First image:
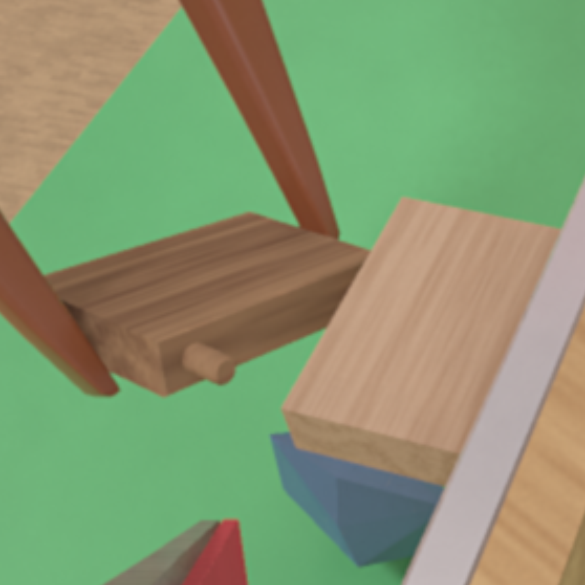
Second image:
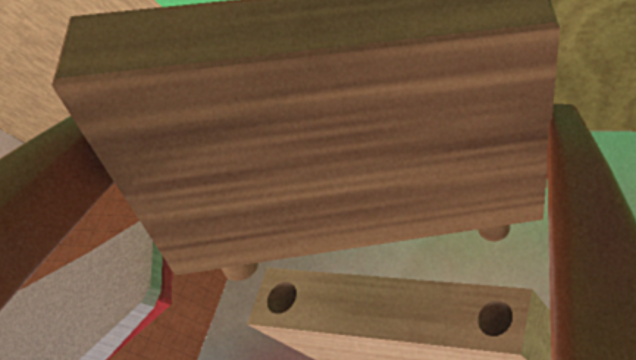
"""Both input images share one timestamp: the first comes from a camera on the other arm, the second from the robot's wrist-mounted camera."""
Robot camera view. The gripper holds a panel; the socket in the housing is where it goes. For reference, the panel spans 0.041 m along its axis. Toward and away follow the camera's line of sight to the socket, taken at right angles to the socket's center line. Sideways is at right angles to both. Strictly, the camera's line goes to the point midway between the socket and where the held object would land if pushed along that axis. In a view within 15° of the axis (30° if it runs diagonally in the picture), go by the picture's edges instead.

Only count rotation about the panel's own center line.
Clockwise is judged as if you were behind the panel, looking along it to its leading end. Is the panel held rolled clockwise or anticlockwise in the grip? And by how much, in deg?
anticlockwise, 12.9 degrees
